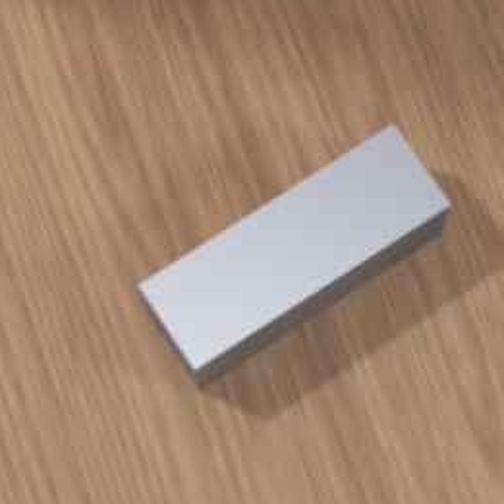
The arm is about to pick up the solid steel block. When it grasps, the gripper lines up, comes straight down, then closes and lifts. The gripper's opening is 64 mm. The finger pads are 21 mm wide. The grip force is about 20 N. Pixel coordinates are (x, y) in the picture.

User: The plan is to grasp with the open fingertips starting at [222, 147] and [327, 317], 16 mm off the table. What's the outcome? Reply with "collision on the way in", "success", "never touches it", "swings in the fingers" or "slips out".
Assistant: success
